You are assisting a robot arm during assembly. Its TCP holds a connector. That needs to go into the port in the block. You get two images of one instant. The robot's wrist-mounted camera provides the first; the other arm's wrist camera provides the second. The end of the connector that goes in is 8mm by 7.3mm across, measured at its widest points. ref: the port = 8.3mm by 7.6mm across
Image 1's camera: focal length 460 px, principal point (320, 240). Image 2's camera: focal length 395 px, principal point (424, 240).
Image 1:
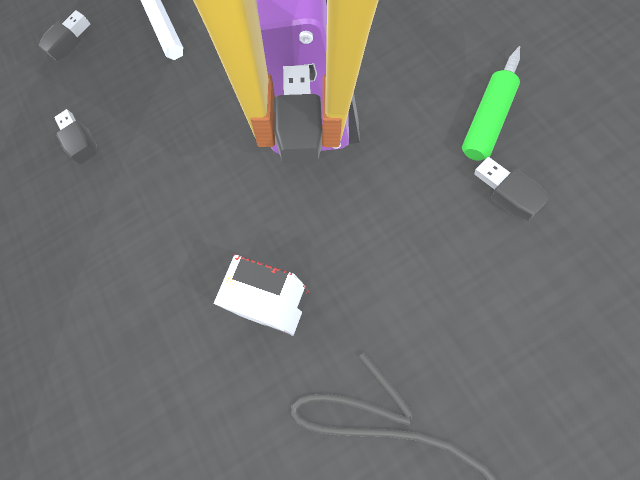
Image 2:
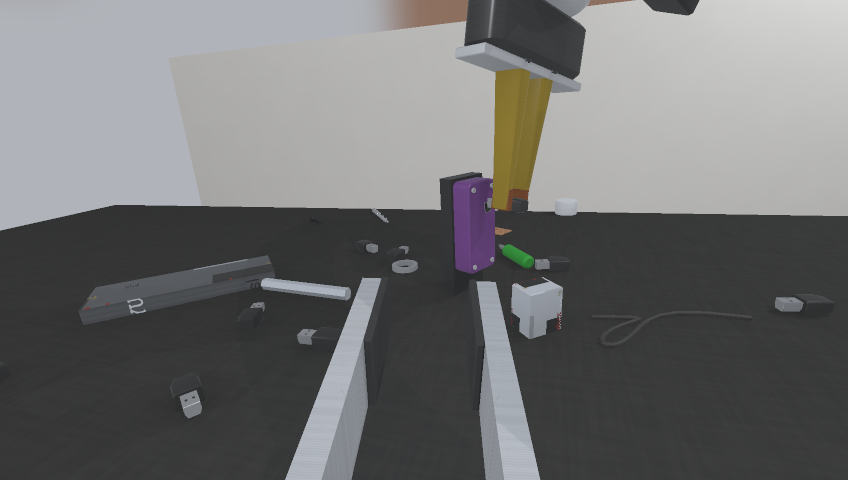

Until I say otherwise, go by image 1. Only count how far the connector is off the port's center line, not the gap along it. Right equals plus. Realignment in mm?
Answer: 2 mm
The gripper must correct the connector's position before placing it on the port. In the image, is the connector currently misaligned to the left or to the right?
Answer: To the left
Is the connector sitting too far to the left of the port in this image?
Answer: Yes
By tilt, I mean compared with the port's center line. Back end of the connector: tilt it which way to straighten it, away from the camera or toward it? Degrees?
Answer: Away from the camera, 2°
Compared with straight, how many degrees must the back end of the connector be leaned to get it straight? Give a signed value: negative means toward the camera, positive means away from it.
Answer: +2°
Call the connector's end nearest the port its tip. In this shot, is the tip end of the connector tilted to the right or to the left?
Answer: It's tilted to the left.
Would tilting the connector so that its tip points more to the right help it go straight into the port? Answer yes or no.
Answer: yes
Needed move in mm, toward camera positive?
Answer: -4 mm
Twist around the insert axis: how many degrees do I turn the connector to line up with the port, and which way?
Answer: 10°, counterclockwise
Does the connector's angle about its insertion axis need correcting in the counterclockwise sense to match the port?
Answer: Yes.
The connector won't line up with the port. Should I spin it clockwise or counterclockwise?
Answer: Spin it 10° counterclockwise.
